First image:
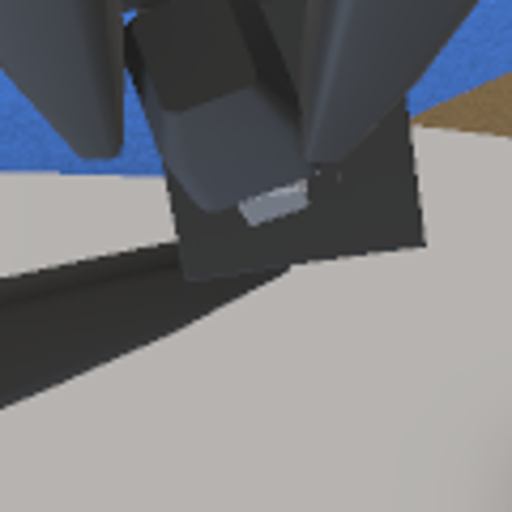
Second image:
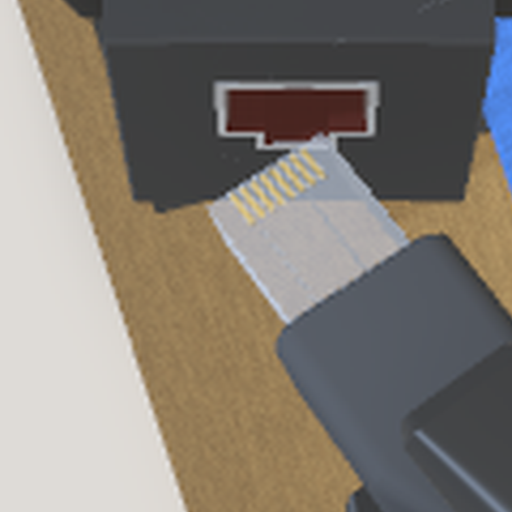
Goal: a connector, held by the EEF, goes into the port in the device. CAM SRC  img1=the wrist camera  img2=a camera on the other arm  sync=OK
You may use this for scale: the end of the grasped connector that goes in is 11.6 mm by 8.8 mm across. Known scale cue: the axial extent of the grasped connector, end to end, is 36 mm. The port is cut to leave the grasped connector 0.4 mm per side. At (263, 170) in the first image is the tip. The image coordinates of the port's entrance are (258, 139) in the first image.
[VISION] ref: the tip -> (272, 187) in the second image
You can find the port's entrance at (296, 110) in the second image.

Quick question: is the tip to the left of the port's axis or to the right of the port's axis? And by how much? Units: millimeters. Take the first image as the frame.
0 mm

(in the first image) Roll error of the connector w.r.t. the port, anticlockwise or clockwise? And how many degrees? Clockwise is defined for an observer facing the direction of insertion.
Anticlockwise, 12°

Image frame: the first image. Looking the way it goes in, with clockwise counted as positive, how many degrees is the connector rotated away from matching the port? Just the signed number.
-12

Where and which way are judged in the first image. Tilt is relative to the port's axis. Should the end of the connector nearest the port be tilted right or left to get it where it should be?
left

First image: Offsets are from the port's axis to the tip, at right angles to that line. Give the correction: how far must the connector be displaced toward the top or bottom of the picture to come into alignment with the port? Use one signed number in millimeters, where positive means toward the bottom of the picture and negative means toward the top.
-2 mm

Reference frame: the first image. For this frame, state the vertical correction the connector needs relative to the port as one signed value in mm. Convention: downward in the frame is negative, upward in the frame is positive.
+2 mm

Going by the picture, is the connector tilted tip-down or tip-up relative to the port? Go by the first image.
tip-down

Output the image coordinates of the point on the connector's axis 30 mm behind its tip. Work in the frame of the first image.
(207, 72)

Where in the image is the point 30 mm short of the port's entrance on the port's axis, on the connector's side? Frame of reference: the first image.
(268, 197)

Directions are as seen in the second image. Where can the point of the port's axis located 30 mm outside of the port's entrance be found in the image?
(296, 427)

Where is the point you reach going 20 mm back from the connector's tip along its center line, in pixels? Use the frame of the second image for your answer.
(401, 356)

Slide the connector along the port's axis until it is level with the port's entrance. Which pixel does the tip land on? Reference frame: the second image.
(272, 109)

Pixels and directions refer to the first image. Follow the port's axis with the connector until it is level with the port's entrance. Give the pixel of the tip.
(260, 156)

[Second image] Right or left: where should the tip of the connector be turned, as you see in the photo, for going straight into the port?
right
